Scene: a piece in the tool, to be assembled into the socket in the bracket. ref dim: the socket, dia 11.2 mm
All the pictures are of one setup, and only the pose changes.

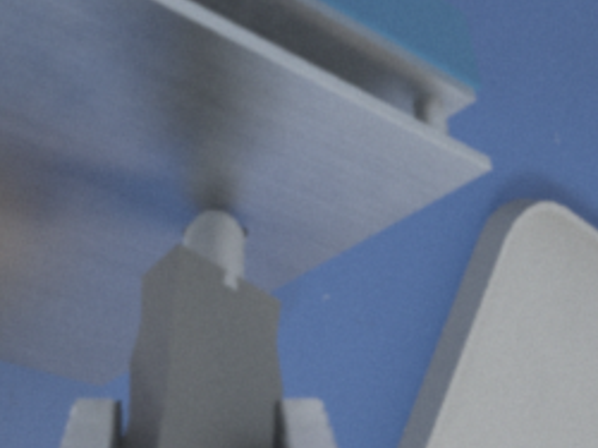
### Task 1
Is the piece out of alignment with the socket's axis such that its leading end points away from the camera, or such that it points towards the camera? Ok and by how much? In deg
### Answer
away, 15°

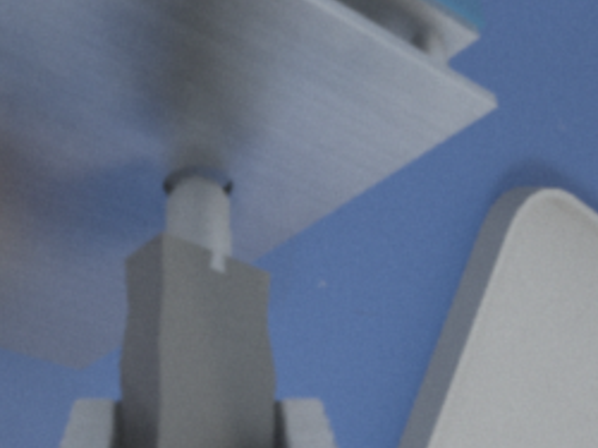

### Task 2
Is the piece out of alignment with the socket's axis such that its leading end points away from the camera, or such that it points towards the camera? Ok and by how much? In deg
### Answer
0°

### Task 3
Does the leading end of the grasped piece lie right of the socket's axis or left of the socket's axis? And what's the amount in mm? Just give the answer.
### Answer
0.0 mm

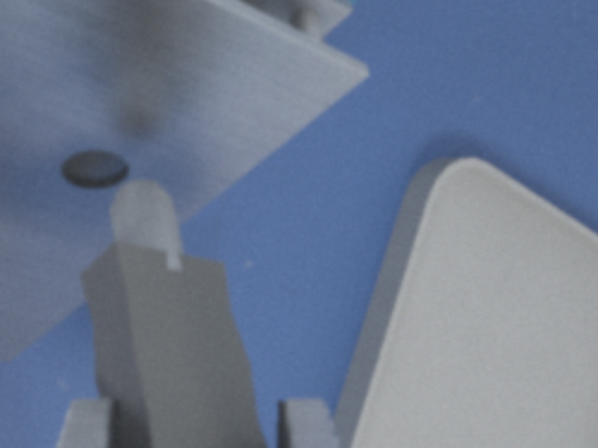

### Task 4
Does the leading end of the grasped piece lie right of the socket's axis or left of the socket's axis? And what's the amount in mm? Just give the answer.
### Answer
right, 6.8 mm

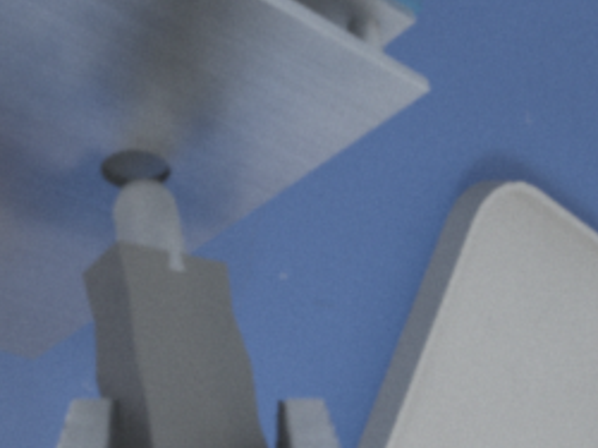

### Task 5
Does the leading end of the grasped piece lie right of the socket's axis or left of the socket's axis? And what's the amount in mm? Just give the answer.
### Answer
right, 1.1 mm

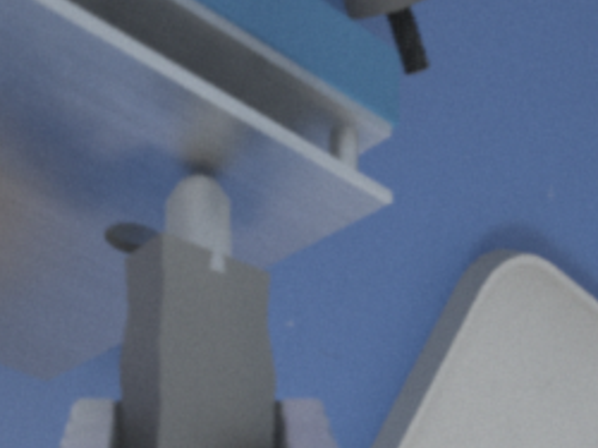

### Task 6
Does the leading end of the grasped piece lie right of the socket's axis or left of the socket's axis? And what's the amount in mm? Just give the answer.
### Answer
right, 9.1 mm

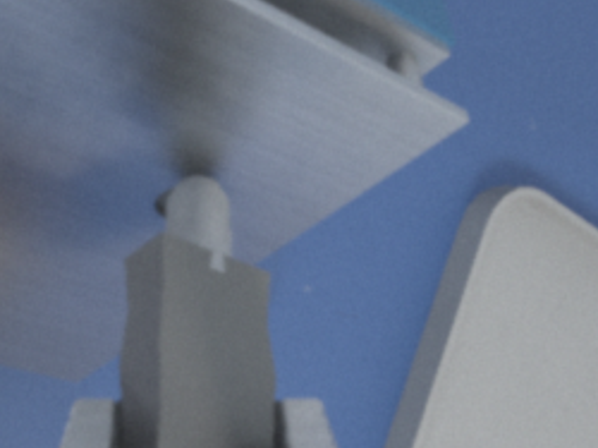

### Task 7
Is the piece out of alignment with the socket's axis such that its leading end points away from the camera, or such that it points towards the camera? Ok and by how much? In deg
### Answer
0°

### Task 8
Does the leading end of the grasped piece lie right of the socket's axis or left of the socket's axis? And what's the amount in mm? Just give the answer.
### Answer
right, 1.8 mm
